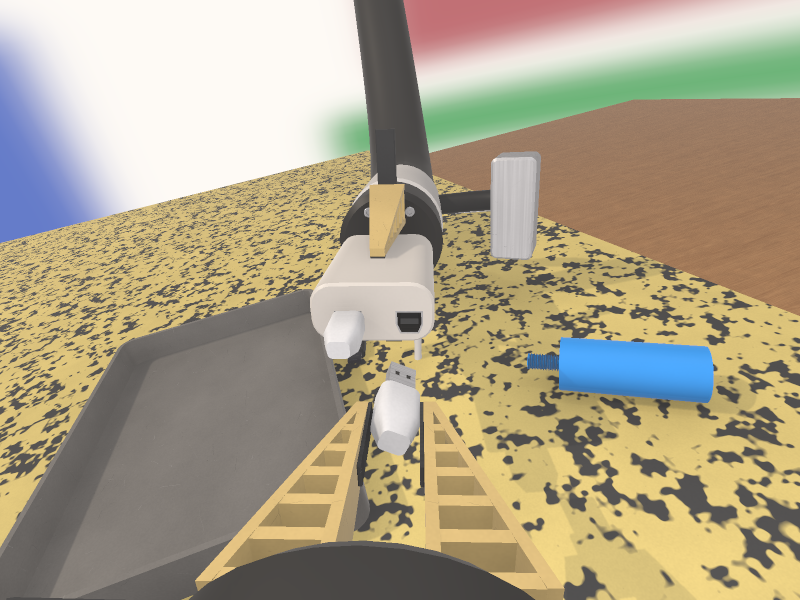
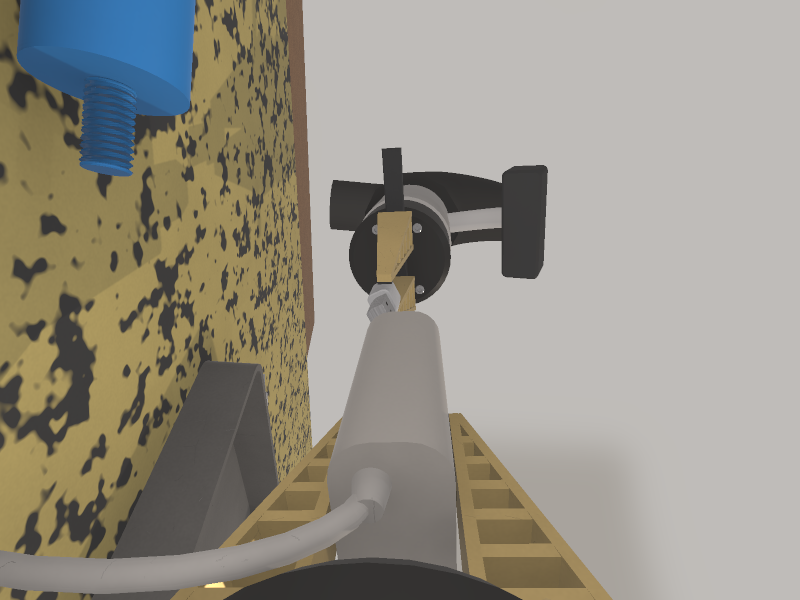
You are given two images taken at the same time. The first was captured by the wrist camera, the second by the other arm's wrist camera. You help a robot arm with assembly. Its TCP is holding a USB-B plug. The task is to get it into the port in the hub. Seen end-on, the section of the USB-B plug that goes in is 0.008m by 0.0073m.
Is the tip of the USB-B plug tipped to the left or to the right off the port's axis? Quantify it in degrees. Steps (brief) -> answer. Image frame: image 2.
Tip at [378, 317]
30 mm back along its center line: [387, 289]
If it were straight, that would be at [384, 291]
The difference has a component of 2.9 px to the right
At about 2.3 px/mm, that's 2.9 / 2.3 = 1.3 mm
Its tail end leans asin(1.3 / 30) = 2° that way, so its tip points to the left
So: 2° left
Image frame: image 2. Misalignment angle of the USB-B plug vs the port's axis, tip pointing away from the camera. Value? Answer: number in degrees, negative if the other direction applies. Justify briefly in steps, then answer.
Tip at [378, 317]
30 mm back along its center line: [387, 289]
If it were straight, that would be at [384, 291]
The difference has a component of 1.9 px nearer to the camera
At about 2.18 px/mm, that's 1.9 / 2.18 = 0.9 mm
Its tail end leans asin(0.9 / 30) = 2° that way, so its tip points further from the camera
So: 2
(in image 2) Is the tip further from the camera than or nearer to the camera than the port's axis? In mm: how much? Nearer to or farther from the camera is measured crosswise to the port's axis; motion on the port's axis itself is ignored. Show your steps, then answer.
Image 2: tip at [378, 317], port at [392, 336]
Image 1: tip at [399, 374], port at [409, 322]
Let g be the gap along the axis, d the offset away from image 2's camera, and s the offset to the right in image 2
s ≈ -5.8 mm
In image 2 it looks 6.4 mm out along the axis: 0.42 g - 0.9 d - 0.05 s = 6.4
In image 1 it looks 16.4 mm out along the axis: 0.46 g + 0.3 d - 0.84 s = 16.4
Solving: g = 22.6 mm, d = 3.8 mm
So: 3.8 mm further
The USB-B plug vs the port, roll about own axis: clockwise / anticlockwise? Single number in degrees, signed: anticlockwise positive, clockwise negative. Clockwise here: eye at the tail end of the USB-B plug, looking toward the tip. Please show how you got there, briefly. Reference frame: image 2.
Across its tip, its midline runs from [373, 308] to [383, 326]
Matched to the port, that would run from [377, 307] to [379, 327]
So it's rolled about 24° clockwise
So: -24
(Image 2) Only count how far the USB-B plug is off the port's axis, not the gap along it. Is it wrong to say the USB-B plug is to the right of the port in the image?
Yes
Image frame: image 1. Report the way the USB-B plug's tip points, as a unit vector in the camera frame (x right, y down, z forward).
[0.04, -0.36, 0.93]
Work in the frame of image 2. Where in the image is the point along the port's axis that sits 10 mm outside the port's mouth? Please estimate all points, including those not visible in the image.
[394, 324]
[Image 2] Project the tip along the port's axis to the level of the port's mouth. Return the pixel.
[372, 344]
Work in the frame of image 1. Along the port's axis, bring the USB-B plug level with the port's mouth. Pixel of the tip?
[403, 338]
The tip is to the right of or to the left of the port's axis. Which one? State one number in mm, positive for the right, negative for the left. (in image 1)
-1.6
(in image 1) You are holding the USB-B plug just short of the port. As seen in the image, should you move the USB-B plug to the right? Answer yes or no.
Yes
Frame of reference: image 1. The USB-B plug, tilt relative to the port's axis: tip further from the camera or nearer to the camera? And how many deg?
3° further
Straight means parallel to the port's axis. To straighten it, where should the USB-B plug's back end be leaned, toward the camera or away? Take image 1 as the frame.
It should be leaned away from the camera.
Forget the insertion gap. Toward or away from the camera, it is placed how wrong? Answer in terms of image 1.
Too far away from the camera
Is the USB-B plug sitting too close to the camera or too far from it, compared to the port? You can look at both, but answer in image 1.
Too far
